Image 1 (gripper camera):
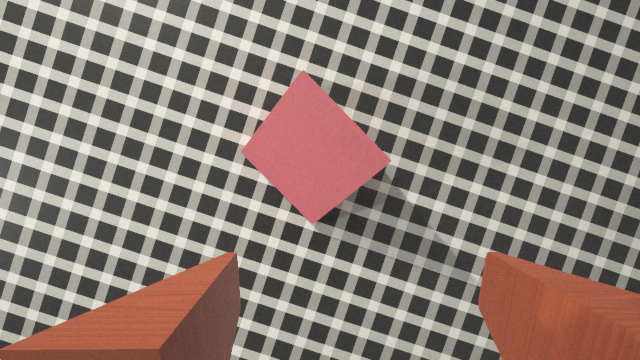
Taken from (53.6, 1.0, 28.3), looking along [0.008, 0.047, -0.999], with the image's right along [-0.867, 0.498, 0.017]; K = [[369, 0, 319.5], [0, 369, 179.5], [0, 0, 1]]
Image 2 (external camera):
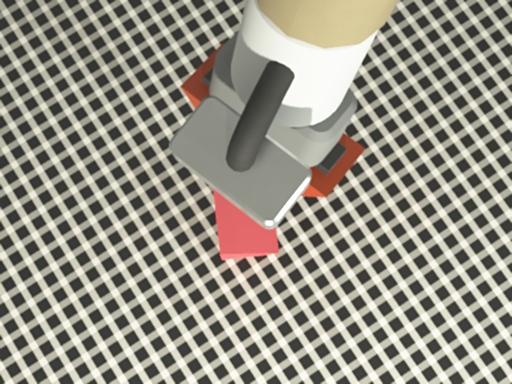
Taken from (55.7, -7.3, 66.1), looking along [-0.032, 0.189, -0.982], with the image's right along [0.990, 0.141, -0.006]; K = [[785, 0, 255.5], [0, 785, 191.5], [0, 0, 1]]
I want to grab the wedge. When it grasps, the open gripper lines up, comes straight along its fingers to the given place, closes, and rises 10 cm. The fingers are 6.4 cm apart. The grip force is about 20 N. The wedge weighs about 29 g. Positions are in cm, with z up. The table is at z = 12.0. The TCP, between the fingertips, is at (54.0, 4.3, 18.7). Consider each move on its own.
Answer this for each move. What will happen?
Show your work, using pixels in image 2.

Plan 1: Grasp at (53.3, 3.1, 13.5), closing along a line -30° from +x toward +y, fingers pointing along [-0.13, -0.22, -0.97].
Open fingertips: (211, 158) and (284, 215)
Their height above the table: 1.5 cm
Way in: clear.
The fingers overlap it by 0.5 cm from their tips.
They meet a corner or a slope.
That's too steep for friction to hold.
Answer: It slips out of the fingers as they lift.

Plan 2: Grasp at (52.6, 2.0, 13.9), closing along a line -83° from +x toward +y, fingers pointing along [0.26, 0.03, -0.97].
Open fingertips: (233, 247) and (236, 154)
Their height above the table: 1.9 cm
Way in: a finger hits the wedge at (219, 244).
Answer: A finger hits the wedge on the way in.
